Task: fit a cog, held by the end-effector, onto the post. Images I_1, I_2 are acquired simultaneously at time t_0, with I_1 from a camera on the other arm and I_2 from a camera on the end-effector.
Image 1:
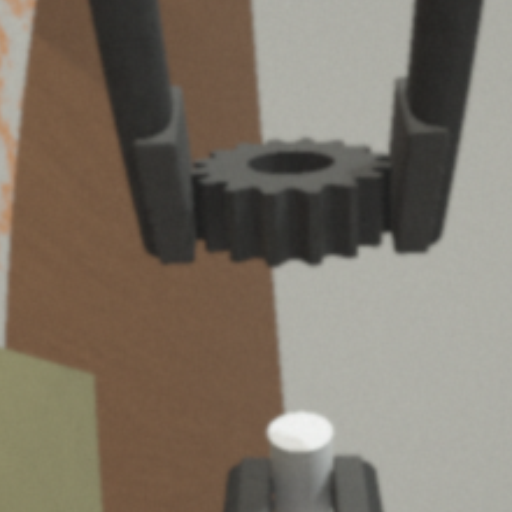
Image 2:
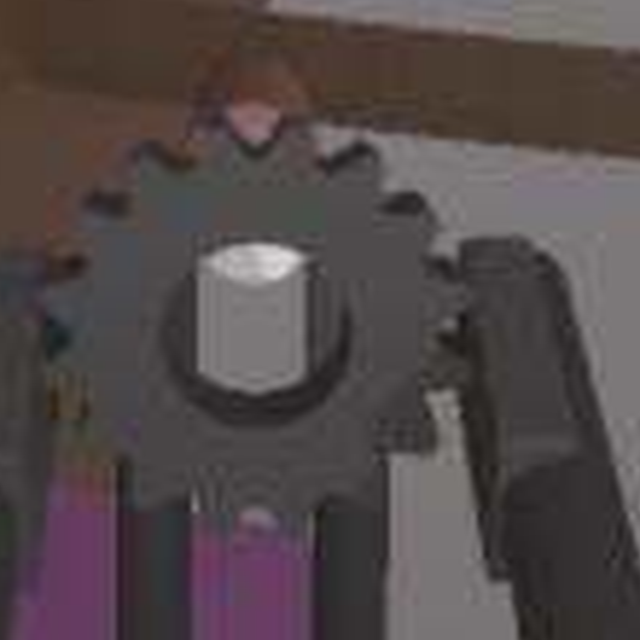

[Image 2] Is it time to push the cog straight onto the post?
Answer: Yes. It's lined up and straight, so slide it straight on.

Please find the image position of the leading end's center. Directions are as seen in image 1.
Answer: (293, 228)

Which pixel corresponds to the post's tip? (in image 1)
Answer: (300, 431)

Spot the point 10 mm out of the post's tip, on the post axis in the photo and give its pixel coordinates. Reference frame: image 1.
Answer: (298, 392)

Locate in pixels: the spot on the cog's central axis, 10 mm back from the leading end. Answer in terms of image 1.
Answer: (291, 176)

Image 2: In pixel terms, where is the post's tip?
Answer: (253, 226)

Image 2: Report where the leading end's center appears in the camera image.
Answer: (255, 307)

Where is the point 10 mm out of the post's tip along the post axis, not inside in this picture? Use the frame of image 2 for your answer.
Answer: (253, 240)

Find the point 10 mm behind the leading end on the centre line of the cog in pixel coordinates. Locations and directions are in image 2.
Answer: (256, 331)

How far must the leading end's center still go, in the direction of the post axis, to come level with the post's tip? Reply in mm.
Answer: 46.1 mm

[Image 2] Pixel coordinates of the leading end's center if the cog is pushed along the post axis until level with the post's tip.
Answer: (253, 226)

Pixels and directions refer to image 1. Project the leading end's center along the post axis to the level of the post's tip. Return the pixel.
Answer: (300, 431)

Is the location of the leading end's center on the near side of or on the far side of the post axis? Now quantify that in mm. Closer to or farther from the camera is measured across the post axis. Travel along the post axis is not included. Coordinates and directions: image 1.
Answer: 0.0 mm
